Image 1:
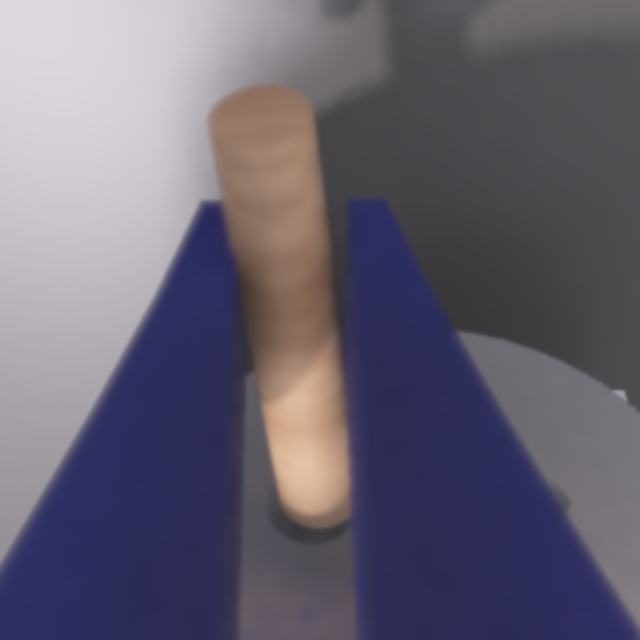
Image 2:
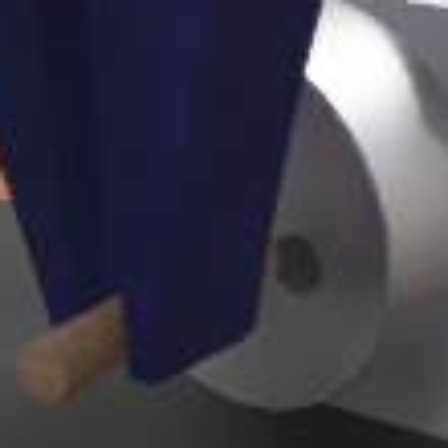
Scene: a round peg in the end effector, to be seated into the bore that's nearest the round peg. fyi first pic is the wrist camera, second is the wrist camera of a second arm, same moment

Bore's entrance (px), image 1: (312, 504)
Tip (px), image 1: (321, 492)
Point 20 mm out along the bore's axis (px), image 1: (312, 322)
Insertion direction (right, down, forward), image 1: [0.01, 0.80, 0.60]
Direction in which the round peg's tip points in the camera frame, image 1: [0.12, 0.79, 0.60]
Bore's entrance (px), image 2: (295, 265)
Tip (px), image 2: (255, 252)
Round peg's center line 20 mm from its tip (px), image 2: (138, 319)
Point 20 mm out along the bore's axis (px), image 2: (167, 327)
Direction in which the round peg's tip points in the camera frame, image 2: [0.52, -0.35, 0.78]
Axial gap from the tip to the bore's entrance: 6 mm
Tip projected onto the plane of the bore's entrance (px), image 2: (289, 236)
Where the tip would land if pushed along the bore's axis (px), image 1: (320, 539)

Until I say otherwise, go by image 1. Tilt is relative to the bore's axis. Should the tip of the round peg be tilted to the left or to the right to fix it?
The tip should be tilted to the left.

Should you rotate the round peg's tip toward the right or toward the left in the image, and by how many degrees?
Toward the left, 6.1°

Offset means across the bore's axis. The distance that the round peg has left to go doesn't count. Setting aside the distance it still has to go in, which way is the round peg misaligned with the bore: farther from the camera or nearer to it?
Nearer
